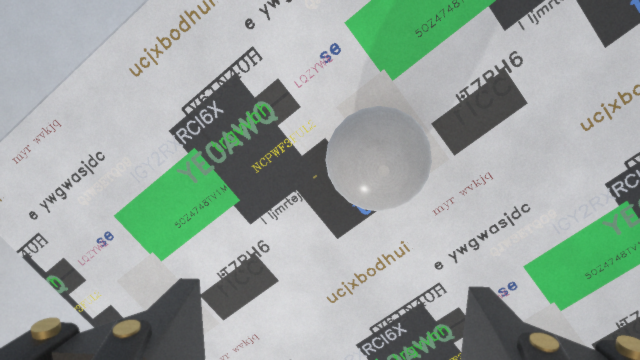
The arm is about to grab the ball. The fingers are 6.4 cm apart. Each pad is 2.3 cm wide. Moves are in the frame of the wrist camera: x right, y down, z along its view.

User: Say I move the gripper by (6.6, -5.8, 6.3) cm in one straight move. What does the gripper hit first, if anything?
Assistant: Nothing

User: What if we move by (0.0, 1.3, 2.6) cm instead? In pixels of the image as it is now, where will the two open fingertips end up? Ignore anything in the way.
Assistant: (226, 332) and (433, 339)

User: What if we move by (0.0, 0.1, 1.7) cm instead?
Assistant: (219, 304) and (443, 311)

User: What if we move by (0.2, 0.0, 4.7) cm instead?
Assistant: (244, 276) and (423, 281)

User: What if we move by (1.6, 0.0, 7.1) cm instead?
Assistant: (289, 262) and (443, 266)
